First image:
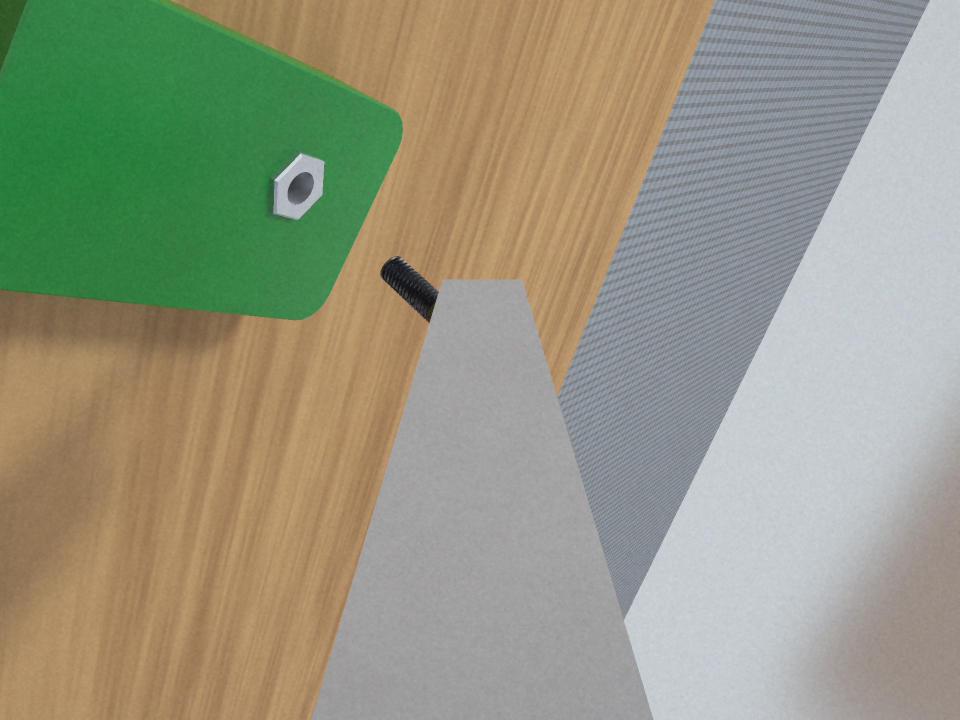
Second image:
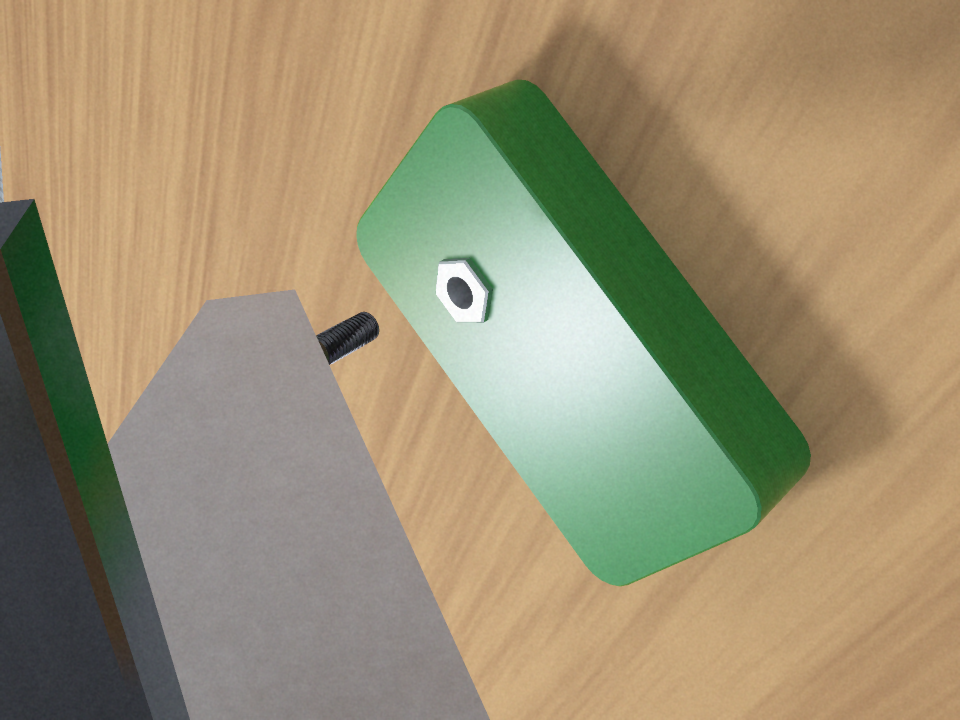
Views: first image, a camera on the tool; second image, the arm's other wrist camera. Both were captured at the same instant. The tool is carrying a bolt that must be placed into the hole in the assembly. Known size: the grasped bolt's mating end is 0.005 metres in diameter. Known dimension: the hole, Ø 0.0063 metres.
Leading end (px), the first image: [390, 267]
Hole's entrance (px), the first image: [300, 188]
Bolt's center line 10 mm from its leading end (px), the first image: [428, 302]
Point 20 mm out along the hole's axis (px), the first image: [382, 238]
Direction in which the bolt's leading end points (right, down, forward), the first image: [-0.66, -0.62, 0.42]
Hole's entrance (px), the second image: [459, 293]
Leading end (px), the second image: [367, 325]
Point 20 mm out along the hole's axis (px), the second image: [377, 338]
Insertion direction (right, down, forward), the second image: [0.65, -0.41, 0.64]
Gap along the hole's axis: 22.8 mm
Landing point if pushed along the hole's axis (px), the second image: [463, 274]
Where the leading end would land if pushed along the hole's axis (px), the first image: [298, 209]

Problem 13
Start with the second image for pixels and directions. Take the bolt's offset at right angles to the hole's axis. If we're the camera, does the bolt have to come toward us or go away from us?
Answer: away from us

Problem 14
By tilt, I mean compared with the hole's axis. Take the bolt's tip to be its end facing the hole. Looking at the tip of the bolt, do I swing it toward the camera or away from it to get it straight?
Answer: Toward

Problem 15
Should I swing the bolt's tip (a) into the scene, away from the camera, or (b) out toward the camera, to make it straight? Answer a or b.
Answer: b
